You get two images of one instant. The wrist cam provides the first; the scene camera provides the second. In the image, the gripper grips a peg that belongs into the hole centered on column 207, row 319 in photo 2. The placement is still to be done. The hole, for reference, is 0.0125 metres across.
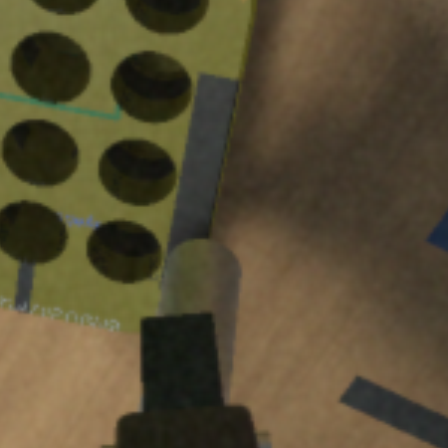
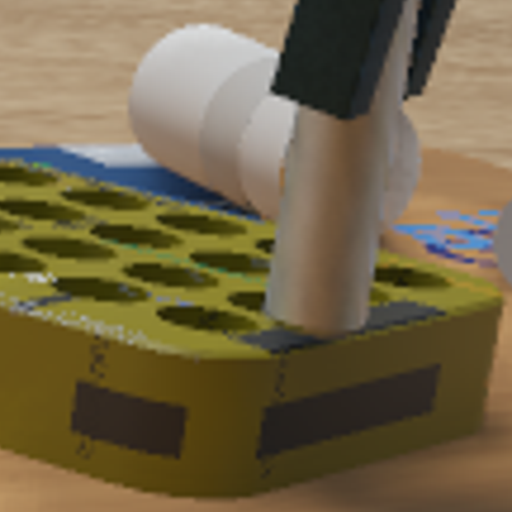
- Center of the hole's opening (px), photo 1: (124, 252)
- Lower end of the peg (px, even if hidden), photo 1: (204, 265)
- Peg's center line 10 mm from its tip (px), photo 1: (198, 309)
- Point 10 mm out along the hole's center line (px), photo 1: (113, 294)
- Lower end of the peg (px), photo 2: (312, 326)
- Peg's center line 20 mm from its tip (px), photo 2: (340, 156)
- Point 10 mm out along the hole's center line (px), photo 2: (220, 236)
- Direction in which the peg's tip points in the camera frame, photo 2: [-0.10, 0.94, 0.33]
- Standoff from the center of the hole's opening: 2.0 mm
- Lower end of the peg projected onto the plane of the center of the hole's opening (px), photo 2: (309, 343)
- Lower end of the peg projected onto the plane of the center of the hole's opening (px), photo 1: (205, 257)
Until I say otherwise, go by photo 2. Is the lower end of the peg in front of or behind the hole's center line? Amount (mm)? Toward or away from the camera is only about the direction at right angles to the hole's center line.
In front, 4.6 mm
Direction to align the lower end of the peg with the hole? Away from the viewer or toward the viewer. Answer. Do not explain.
Away
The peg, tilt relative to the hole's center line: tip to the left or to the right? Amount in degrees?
0.0°
